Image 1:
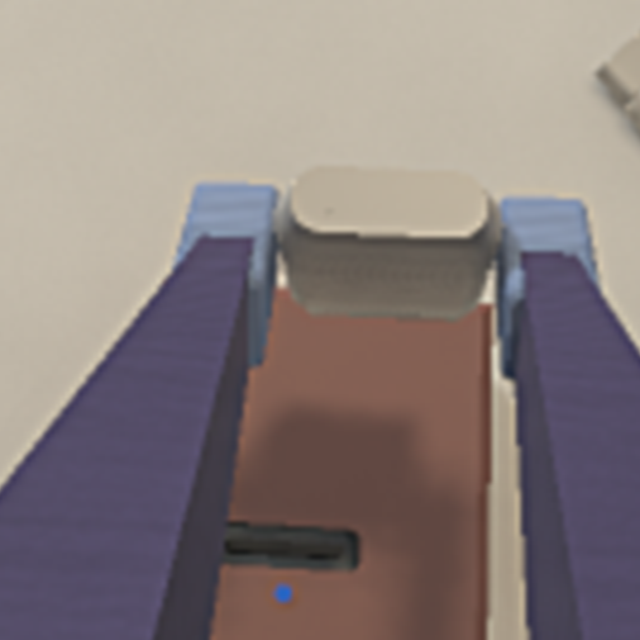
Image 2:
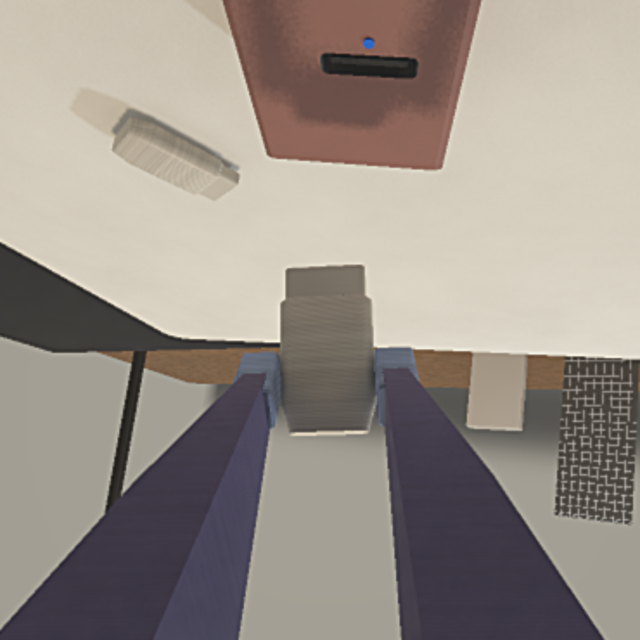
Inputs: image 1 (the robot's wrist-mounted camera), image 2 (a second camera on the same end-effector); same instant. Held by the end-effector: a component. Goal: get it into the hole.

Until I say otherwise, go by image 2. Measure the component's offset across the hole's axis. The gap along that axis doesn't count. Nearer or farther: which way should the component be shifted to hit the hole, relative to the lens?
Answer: Nearer
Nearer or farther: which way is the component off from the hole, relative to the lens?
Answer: Farther
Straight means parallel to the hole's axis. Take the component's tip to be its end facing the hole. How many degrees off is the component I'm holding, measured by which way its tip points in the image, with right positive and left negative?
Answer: -8.4°
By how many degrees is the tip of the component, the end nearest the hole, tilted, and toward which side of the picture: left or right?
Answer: 8.4° to the left
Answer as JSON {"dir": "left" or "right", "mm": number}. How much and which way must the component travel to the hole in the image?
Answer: {"dir": "right", "mm": 3.3}
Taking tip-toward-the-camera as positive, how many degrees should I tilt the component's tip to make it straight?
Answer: 1.5 degrees
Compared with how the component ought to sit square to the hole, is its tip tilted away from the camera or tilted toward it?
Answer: Away from the camera
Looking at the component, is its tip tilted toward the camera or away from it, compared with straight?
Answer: away
